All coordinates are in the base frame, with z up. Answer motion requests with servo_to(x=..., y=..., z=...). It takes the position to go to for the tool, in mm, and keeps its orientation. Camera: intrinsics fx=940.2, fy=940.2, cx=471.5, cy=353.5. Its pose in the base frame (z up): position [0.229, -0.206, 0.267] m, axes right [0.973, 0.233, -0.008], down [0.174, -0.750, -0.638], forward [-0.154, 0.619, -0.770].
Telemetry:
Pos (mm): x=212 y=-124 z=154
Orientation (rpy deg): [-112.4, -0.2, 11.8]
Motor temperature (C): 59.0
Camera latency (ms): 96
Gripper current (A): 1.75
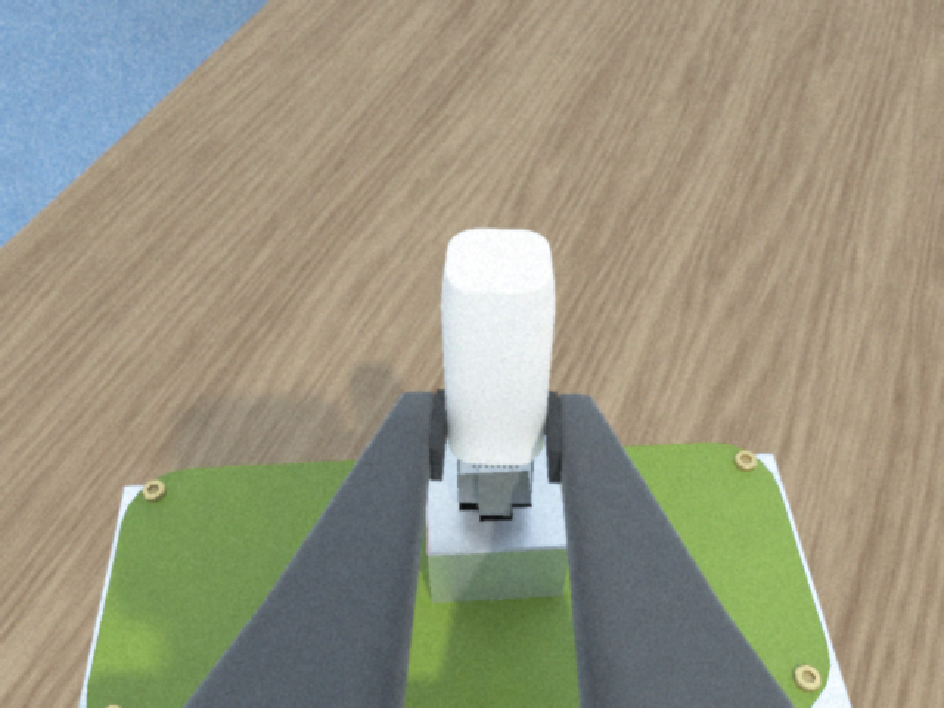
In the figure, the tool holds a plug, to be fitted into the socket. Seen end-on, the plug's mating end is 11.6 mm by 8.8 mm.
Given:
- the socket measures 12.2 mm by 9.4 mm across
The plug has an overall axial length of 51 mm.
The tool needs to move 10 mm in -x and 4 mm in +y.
servo_to(x=202, y=-120, z=154)
